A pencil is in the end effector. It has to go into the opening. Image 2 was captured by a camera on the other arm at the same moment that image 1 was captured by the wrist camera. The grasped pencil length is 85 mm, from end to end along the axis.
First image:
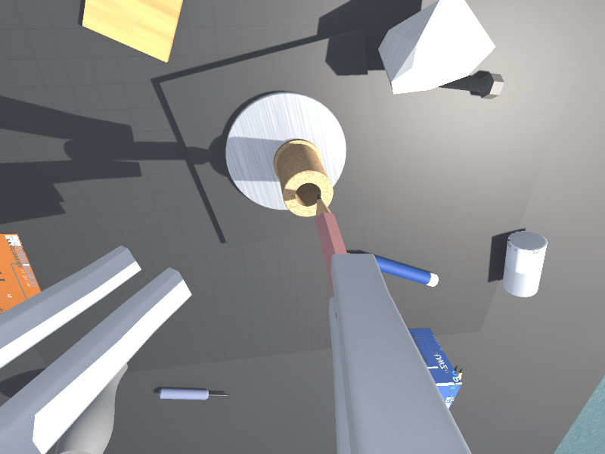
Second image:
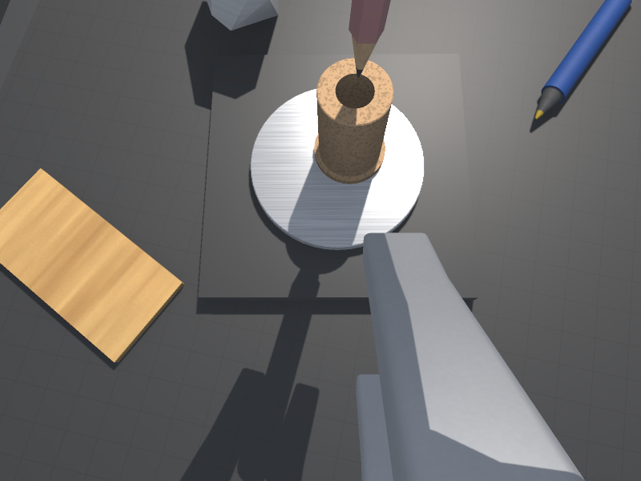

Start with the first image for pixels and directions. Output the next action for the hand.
Tilt the pencil's rear end 3° right, pivoting on its leading end. Shift the pencil 4.5 mm left and 1.6 mm to the near side. Then guide it straight in.
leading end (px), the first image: [318, 195]
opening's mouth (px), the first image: [308, 194]
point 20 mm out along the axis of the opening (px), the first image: [314, 213]
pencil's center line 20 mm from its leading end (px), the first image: [324, 216]
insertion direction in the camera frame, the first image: [-0.13, -0.51, 0.85]
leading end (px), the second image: [358, 75]
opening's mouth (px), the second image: [355, 90]
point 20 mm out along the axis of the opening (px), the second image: [358, 52]
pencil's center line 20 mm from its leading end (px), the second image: [364, 38]
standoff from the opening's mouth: 1.6 mm
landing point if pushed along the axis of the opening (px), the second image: [358, 78]
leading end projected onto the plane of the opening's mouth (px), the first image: [317, 194]
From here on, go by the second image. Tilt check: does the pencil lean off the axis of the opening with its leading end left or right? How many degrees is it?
2° left
